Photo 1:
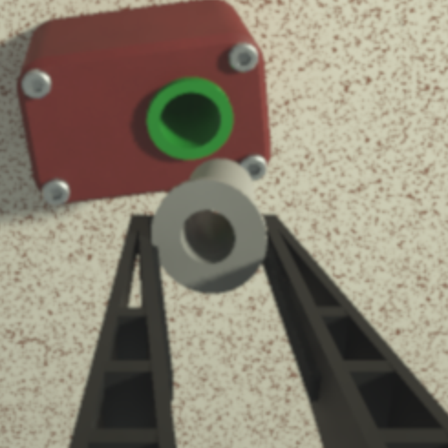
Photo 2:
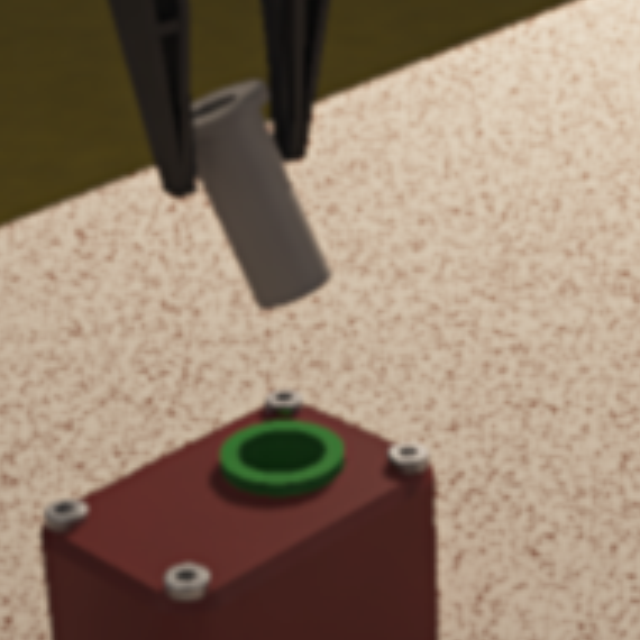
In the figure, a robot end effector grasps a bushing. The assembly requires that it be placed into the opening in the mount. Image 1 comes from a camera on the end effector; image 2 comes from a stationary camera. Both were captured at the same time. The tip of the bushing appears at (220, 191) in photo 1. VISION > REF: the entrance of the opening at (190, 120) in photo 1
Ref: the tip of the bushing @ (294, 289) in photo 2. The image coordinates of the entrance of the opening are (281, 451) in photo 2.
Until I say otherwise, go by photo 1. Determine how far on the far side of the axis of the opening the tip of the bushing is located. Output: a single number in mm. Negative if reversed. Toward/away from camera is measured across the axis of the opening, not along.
2.9
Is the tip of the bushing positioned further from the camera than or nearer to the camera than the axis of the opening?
further
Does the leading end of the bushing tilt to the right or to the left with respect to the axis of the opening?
right
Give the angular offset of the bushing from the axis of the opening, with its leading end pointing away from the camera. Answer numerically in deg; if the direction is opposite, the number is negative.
20.2
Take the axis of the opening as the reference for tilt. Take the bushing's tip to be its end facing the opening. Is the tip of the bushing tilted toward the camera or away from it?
away
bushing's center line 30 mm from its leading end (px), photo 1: (209, 232)
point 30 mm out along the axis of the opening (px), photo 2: (272, 285)
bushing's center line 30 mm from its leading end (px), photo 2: (217, 120)
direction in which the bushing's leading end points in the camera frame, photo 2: [0.41, 0.88, 0.24]
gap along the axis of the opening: 29.2 mm
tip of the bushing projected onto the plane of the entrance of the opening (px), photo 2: (303, 450)
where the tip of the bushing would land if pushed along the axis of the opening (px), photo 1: (201, 129)
